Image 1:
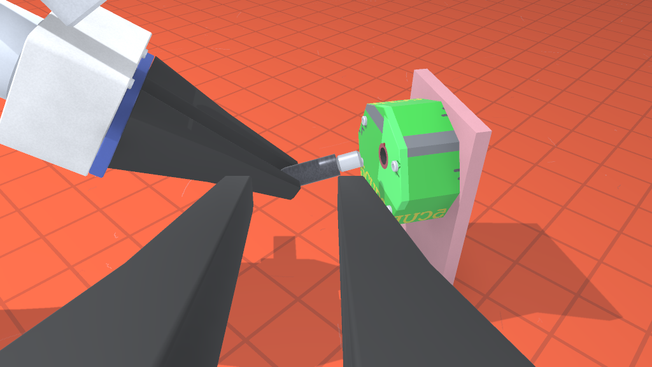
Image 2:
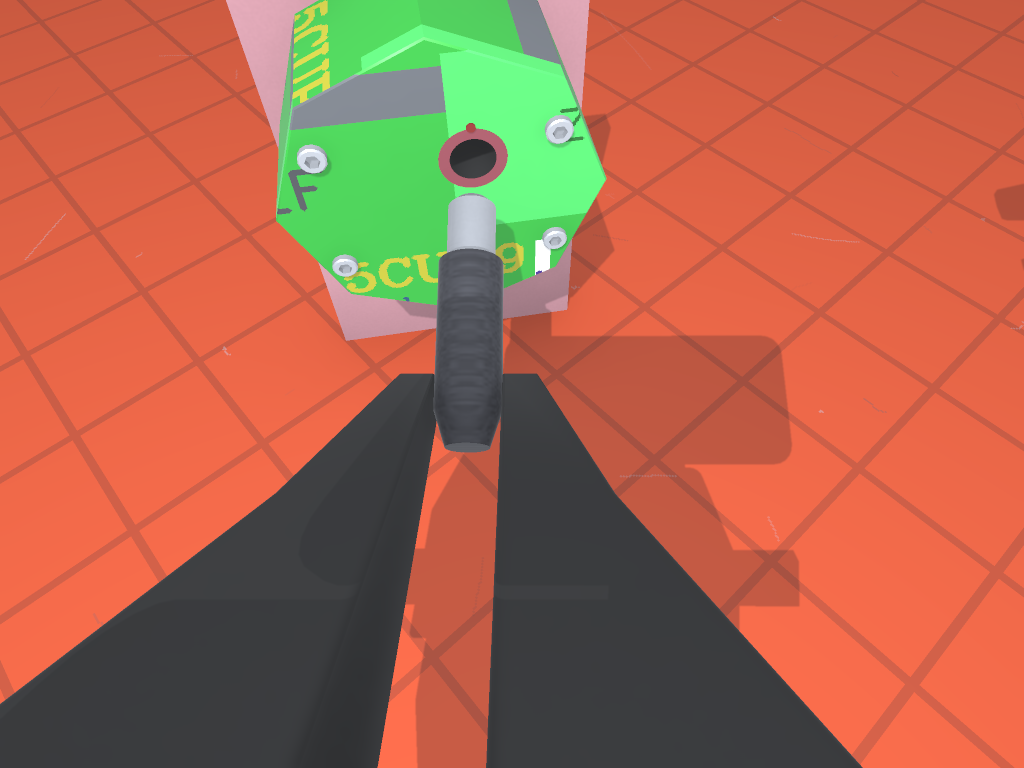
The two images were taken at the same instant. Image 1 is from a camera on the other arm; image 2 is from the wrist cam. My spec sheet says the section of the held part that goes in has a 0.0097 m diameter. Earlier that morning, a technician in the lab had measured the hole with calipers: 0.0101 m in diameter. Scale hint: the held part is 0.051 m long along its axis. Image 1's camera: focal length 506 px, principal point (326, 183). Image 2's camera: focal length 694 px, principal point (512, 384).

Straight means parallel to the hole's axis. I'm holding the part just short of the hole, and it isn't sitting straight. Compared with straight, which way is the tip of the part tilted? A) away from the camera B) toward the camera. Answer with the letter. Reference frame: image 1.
B
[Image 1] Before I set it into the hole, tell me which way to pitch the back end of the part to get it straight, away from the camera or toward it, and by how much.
Toward the camera by 17.4°
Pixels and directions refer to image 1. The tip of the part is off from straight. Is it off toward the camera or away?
toward
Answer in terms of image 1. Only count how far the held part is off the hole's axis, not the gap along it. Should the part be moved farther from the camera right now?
No
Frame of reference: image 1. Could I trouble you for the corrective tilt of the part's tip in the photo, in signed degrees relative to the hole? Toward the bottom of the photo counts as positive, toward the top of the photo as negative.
+8.1°
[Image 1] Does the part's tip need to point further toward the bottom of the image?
Yes
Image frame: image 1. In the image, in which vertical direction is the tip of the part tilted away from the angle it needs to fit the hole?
Up
